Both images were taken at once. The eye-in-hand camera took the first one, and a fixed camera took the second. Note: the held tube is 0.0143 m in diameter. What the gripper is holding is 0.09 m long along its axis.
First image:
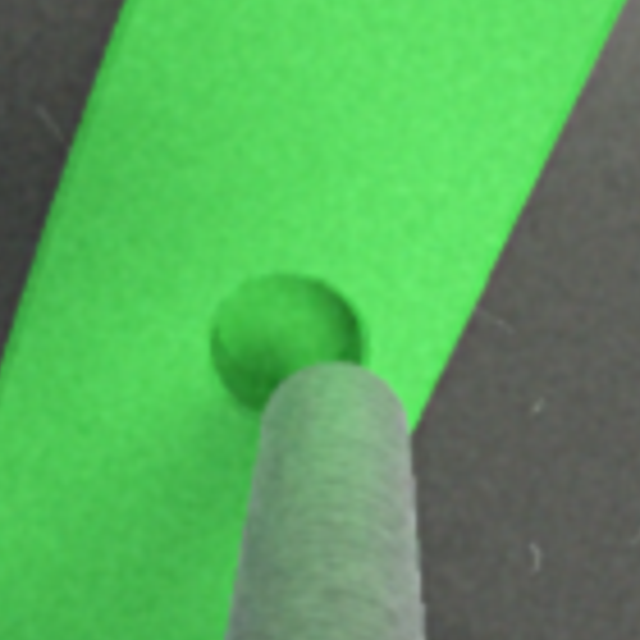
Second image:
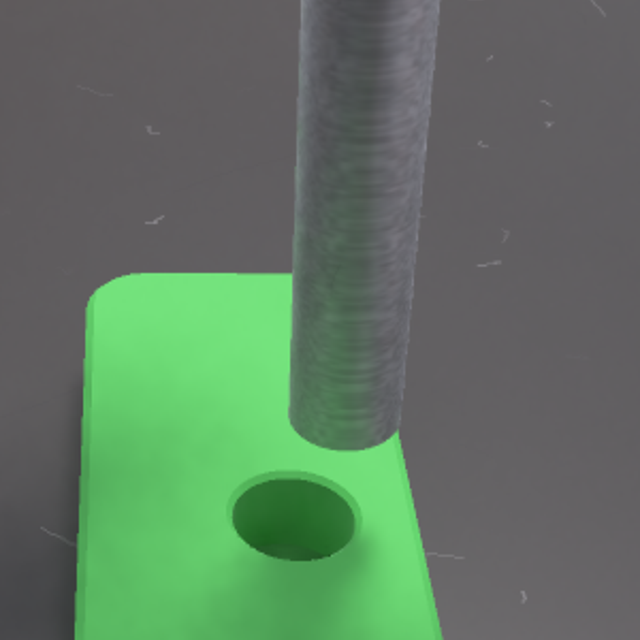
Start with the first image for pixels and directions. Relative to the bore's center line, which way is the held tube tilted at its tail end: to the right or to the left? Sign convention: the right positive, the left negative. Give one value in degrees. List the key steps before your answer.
Tip at [335, 429]
30 mm back along its center line: [327, 578]
If it were straight, that would be at [351, 578]
The difference has a component of 23.2 px to the left
At about 12.84 px/mm, that's 23.2 / 12.84 = 1.8 mm
Its tail end leans asin(1.8 / 30) = 3° that way, so its tip points to the right
So: -3
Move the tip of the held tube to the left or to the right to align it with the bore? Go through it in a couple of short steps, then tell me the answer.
Tip at [335, 429], bore at [287, 351]
Gap along the axis ≈ 17.5 mm
Pushed straight in, it lands at [328, 369]
Its miss has a component of 40.2 px to the right
Scale that way ≈ 9.14 px/mm
Offset = 40.2 / 9.14 = 4.4 mm
So: left
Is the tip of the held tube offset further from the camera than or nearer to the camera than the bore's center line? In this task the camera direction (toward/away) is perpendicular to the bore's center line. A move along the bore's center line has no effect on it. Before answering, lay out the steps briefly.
The first image: tip at [335, 429], bore at [287, 351]
The second image: tip at [344, 414], bore at [294, 514]
Let g be the gap along the axis, d the offset away from the first image's camera, and s the offset to the right in the first image
s ≈ 4.4 mm
In the first image it looks 7.9 mm out along the axis: 0.33 g + 0.94 d - 0.04 s = 7.9
In the second image it looks 13.4 mm out along the axis: 0.75 g - 0.55 d + 0.38 s = 13.4
Solving: g = 17.4 mm, d = 2.5 mm
So: further
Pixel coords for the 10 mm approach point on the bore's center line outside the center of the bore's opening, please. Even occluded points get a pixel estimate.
[288, 382]
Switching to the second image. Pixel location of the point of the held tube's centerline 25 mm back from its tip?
[354, 252]
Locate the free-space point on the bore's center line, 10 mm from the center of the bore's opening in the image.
[300, 457]
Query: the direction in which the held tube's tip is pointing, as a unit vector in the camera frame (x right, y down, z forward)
[0.06, 0.75, 0.65]
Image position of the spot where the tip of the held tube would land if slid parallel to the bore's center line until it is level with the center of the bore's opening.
[331, 515]
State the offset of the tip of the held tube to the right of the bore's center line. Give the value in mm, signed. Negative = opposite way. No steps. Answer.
5.0
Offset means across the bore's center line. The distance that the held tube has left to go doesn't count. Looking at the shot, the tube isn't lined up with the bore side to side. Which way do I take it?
Left
